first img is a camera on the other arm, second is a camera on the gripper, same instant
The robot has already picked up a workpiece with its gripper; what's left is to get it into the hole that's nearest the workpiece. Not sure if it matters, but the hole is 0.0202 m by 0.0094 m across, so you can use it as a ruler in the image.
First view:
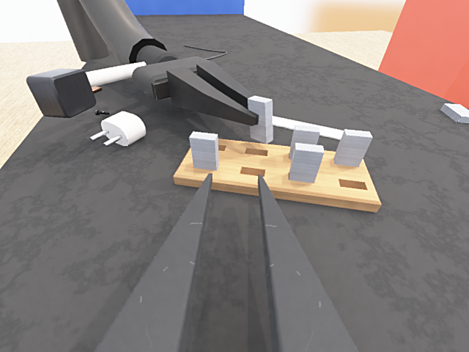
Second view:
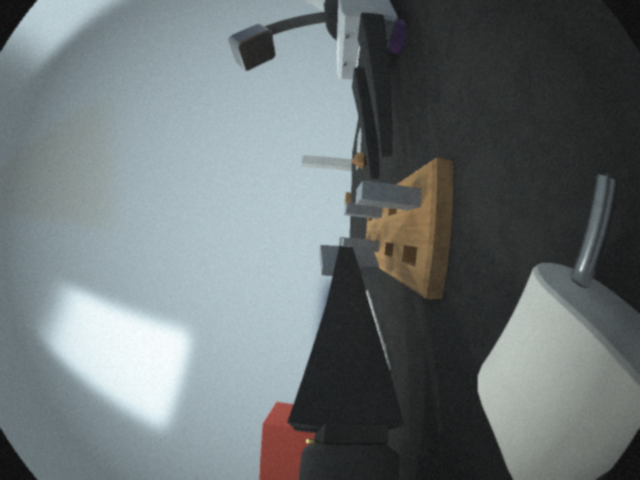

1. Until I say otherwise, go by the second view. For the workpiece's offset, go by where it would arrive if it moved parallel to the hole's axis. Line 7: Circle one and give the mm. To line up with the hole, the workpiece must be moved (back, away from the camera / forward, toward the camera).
Forward, toward the camera, 3.7 mm
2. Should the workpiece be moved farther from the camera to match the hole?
No
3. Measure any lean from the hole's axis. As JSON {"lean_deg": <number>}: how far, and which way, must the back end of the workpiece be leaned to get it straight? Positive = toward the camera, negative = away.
{"lean_deg": -7.5}
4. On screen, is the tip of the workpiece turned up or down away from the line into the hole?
up
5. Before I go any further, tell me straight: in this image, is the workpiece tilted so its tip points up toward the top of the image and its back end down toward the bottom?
Yes
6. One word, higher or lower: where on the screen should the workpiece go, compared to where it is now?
higher
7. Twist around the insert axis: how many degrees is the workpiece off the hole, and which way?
37.6°, clockwise
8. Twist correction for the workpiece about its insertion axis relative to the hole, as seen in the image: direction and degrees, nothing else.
counterclockwise 37.6°
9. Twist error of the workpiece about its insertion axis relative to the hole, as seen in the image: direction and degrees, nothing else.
clockwise 37.6°
